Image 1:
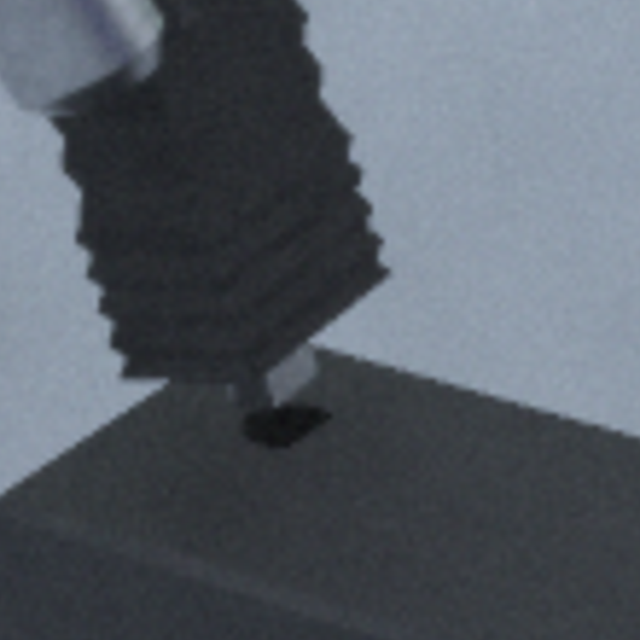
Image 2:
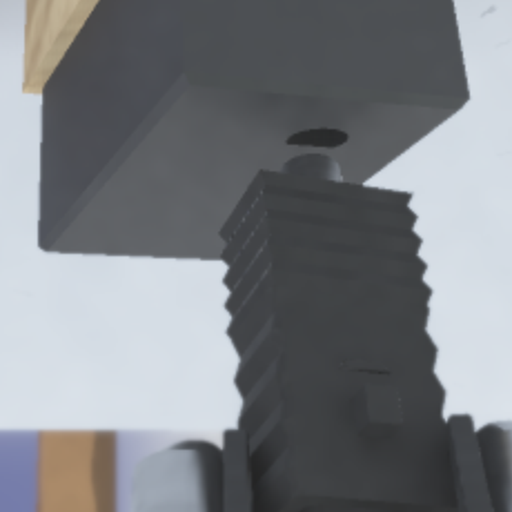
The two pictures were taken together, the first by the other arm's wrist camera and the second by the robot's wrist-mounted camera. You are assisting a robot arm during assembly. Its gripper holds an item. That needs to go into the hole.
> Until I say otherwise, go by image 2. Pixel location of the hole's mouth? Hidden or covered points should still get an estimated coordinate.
[317, 139]
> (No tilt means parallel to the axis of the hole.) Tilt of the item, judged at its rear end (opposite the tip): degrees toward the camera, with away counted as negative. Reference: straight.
14°
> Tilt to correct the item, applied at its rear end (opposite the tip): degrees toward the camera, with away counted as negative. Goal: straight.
-14°
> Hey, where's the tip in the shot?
[309, 170]
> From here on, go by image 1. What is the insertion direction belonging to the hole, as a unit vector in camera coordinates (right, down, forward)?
[0.03, 0.86, 0.51]
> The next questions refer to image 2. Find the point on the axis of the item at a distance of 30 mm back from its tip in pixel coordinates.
[350, 479]
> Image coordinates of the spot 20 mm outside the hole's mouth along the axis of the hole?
[337, 344]
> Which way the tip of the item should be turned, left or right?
It should be turned to the right.
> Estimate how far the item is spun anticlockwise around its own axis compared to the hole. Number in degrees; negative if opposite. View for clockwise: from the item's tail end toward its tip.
-1
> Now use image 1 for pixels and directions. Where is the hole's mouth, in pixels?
[287, 425]
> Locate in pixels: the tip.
[277, 390]
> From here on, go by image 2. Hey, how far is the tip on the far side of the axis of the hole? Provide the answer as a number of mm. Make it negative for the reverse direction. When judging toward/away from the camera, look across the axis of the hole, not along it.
-0.4
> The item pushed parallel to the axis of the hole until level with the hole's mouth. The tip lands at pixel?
[306, 139]
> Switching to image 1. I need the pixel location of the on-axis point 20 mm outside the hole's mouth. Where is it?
[276, 157]
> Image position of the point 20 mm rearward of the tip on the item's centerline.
[194, 120]
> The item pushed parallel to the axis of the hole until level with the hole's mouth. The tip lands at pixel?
[278, 432]
